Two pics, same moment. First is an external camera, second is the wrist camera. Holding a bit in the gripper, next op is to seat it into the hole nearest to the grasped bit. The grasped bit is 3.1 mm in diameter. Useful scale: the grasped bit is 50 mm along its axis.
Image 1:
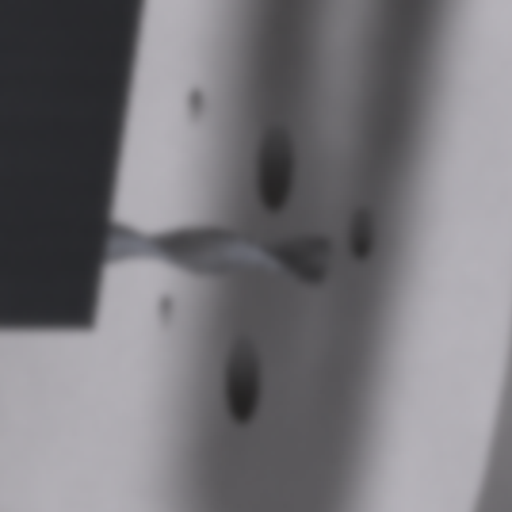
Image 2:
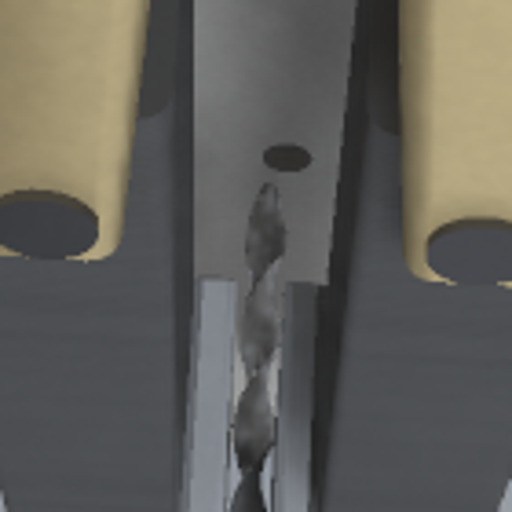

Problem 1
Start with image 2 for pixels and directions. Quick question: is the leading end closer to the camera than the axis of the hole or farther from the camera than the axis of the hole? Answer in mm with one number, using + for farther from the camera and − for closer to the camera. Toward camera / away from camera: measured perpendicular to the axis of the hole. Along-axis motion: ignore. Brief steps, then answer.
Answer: Image 2: leading end at (269, 195), hole at (287, 158)
Image 1: leading end at (324, 260), hole at (361, 232)
Let g be the gap along the axis, d the offset away from image 2's camera, and s the offset to the right in image 2
s ≈ -1.1 mm
In image 2 it looks 2.6 mm out along the axis: 0.84 g + 0.54 d = 2.6
In image 1 it looks 1.8 mm across the axis (down is positive): 0.96 d + 0.28 s = 1.8
Solving: g = 1.7 mm, d = 2.2 mm
=> 2.2
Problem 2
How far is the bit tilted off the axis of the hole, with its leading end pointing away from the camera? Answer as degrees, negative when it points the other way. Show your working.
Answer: Leading end at (269, 195)
20 mm back along its center line: (254, 441)
If it were straight, that would be at (256, 449)
The difference has a component of 7.4 px closer to the camera
At about 6.48 px/mm, that's 7.4 / 6.48 = 1.1 mm
Its rear end leans asin(1.1 / 20) = 3° that way, so its leading end points farther from the camera
=> 3
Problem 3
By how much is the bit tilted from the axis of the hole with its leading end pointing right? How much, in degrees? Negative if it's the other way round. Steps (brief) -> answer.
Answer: Leading end at (269, 195)
20 mm back along its center line: (254, 441)
If it were straight, that would be at (256, 449)
The difference has a component of 2.5 px left
At about 14.59 px/mm, that's 2.5 / 14.59 = 0.2 mm
Its rear end leans asin(0.2 / 20) = 1° that way, so its leading end points right
=> 1
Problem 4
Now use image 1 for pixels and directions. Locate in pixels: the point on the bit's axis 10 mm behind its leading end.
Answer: (177, 249)
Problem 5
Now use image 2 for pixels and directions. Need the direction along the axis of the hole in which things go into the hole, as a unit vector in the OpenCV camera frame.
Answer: [0.04, -0.95, 0.31]
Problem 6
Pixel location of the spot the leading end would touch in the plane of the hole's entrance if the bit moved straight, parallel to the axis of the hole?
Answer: (270, 174)
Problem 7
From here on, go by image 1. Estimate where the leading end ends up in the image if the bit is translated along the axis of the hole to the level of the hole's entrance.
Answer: (349, 261)
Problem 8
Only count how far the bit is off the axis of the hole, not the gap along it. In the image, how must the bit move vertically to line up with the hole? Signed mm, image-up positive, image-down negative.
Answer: +1.8 mm
